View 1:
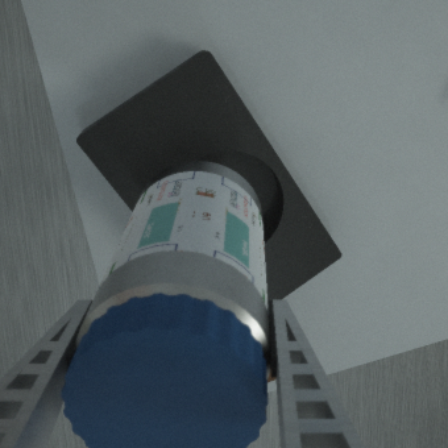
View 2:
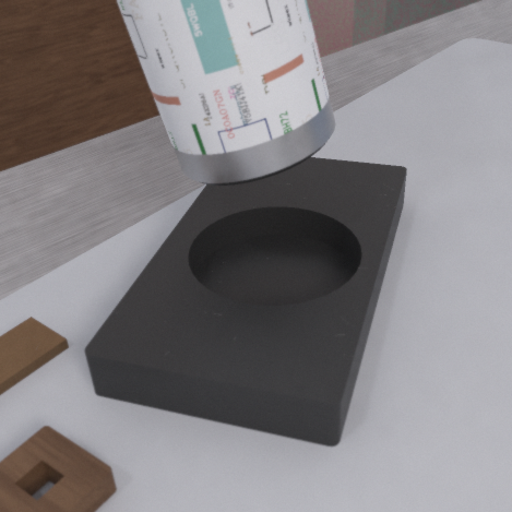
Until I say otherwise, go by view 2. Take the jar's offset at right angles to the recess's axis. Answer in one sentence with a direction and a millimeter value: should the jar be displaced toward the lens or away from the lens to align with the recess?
It should be displaced 19.1 mm toward the lens.
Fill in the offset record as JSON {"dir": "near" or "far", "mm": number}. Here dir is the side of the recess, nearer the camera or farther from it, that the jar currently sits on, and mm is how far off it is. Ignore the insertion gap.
{"dir": "far", "mm": 19.1}
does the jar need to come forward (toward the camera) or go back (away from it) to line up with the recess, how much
forward, 19.1 mm
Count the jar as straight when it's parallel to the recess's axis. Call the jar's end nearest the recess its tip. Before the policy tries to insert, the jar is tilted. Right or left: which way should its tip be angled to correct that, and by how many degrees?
Left, 13.9 degrees
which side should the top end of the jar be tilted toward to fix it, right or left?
right
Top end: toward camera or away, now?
away
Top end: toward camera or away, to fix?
toward
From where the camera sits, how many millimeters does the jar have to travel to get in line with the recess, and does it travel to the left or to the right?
4.2 mm, to the right
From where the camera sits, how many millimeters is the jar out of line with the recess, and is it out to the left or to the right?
4.2 mm, to the left
